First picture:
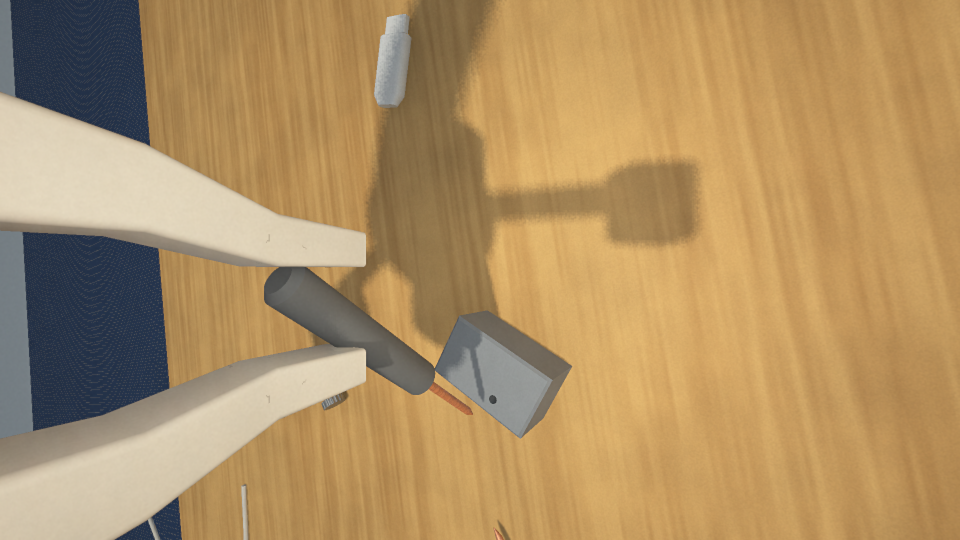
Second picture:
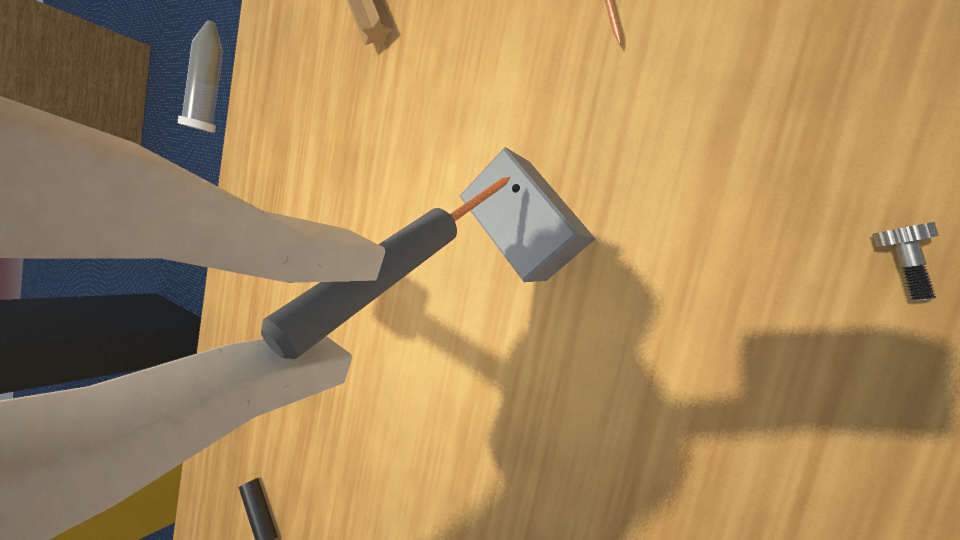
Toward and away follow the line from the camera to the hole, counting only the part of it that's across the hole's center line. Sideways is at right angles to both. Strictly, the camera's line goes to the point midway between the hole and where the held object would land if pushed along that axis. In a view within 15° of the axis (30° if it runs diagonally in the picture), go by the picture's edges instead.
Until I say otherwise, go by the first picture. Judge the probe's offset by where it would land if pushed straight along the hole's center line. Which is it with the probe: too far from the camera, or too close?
Too far from the camera, 3.8 mm.
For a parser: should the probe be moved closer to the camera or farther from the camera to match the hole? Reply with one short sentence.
It should be moved closer to the camera.
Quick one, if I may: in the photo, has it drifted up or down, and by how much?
Down, 0.9 mm
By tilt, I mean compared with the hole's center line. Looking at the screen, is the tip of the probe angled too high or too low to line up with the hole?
Too low
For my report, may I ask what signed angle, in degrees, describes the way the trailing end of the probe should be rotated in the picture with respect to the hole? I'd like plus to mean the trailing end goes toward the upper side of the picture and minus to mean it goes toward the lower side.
-28°
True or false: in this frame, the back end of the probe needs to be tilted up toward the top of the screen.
False
